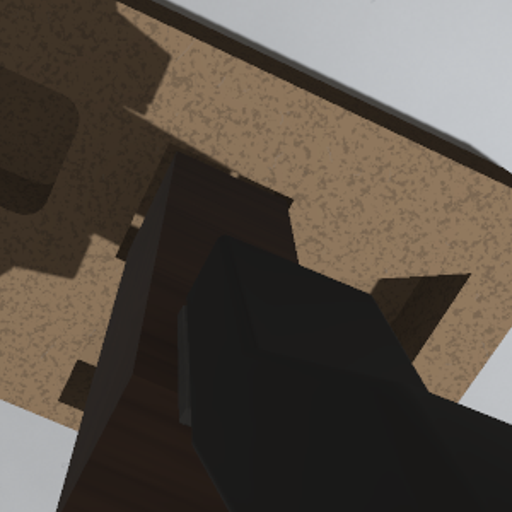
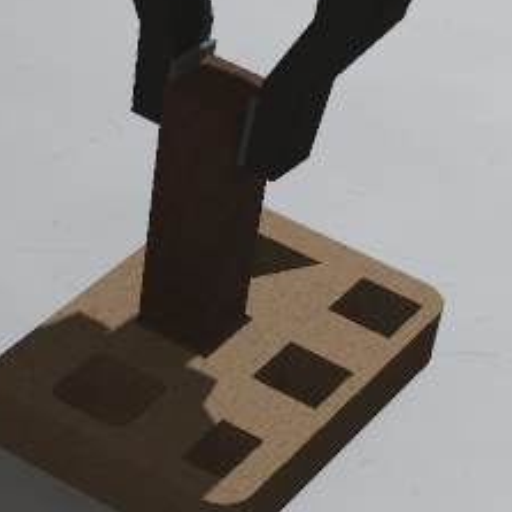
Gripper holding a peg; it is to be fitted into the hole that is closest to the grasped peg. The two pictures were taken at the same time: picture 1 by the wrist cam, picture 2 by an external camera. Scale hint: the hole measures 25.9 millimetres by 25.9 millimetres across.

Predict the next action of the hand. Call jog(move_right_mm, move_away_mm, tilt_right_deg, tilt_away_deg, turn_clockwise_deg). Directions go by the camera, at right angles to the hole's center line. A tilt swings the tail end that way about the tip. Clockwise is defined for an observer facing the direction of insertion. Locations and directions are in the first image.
jog(-0.6, 0.7, 0, 0, 0)
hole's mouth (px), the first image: x=202, y=229
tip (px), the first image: x=206, y=226
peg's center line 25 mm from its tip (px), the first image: x=202, y=283
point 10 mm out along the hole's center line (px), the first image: x=201, y=249
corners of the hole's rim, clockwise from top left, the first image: x=169, y=142, x=294, y=199, x=233, y=309, x=114, y=257
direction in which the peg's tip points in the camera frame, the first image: [0.06, -0.37, 0.93]
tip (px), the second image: x=191, y=317
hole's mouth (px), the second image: x=193, y=319
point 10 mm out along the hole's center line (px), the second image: x=196, y=292
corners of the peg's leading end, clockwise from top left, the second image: x=137, y=319, x=181, y=284, x=244, y=315, x=202, y=352
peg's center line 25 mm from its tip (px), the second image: x=201, y=247
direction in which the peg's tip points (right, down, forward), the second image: [-0.11, 0.68, 0.72]
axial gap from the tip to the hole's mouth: 0.0 cm
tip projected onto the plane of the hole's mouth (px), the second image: x=191, y=318
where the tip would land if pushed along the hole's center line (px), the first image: x=206, y=226
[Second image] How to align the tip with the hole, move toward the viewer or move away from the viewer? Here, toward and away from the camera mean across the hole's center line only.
toward
